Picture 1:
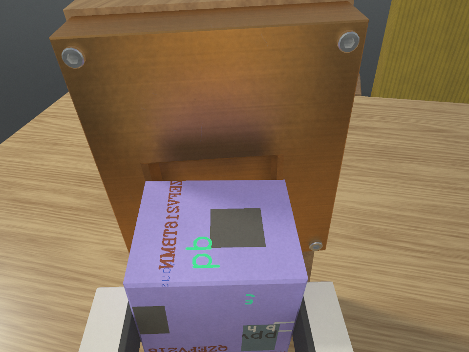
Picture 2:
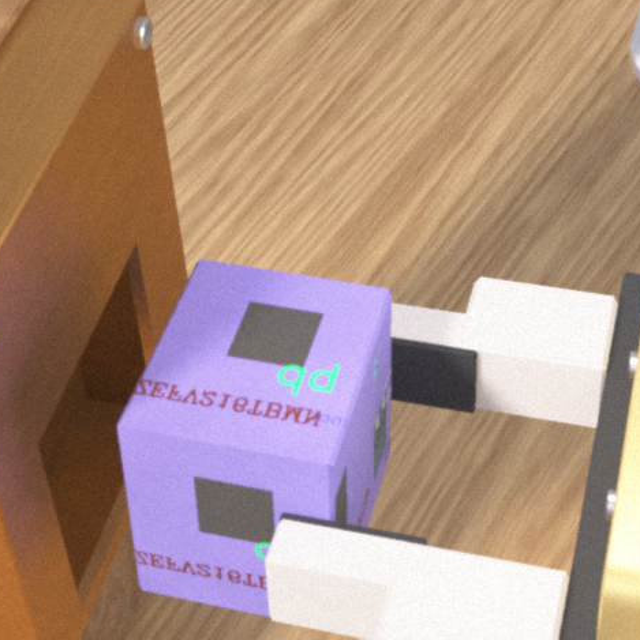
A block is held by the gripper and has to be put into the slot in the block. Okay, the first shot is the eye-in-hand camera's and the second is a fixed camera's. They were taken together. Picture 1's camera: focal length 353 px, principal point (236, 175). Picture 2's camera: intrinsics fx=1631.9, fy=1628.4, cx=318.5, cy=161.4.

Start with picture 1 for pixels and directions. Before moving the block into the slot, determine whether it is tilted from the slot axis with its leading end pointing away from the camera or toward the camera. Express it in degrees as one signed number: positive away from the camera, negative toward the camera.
-1
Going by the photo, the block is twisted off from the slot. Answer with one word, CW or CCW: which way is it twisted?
CW
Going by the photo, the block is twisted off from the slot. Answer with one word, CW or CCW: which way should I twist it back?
CCW
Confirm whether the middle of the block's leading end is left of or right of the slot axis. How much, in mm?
Left, 1 mm
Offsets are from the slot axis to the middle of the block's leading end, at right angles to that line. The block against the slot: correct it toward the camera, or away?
away
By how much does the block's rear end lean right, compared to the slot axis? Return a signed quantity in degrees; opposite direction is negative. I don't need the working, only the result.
0
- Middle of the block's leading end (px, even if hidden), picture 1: (216, 225)
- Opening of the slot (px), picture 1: (217, 209)
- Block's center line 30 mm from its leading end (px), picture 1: (217, 299)
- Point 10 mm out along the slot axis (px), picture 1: (217, 228)
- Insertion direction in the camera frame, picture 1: [-0.05, -0.63, 0.77]
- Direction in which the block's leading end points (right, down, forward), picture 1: [-0.05, -0.65, 0.76]
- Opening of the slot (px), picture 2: (109, 426)
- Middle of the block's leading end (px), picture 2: (168, 422)
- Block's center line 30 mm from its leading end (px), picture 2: (317, 449)
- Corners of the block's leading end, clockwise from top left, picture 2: (195, 263), (210, 419), (139, 583), (117, 425)
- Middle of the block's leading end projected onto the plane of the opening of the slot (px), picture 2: (105, 411)
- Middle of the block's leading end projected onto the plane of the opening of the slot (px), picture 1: (216, 201)
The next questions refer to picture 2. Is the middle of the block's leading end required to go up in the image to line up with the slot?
No
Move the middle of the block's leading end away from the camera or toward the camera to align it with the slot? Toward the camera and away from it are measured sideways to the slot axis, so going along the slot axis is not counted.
Away
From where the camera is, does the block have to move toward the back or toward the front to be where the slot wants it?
back
